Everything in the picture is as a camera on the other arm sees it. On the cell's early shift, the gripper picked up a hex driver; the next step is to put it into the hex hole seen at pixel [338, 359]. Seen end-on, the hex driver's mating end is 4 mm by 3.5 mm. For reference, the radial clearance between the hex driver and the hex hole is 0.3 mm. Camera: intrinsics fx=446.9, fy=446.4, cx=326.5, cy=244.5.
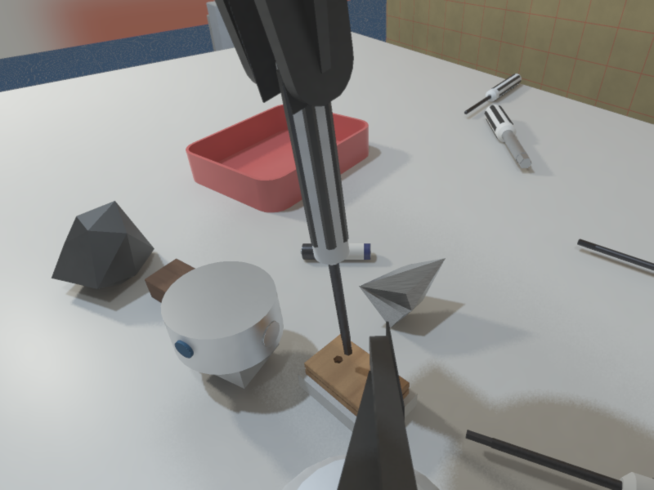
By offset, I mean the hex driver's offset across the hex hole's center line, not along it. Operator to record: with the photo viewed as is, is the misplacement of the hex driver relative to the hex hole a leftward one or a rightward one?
Rightward
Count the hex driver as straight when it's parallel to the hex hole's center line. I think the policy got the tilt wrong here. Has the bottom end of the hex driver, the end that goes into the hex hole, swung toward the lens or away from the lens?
away
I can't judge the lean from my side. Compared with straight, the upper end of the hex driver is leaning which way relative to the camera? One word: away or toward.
toward
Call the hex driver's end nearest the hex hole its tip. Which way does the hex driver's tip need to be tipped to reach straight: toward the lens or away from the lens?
Toward the lens, by 3.1°.
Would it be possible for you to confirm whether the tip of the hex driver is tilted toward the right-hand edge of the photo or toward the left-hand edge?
It is tilted toward the right-hand edge.
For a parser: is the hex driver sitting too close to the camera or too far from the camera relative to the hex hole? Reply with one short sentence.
It is too close to the camera.
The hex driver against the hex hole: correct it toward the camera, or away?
away
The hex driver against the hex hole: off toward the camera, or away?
toward the camera
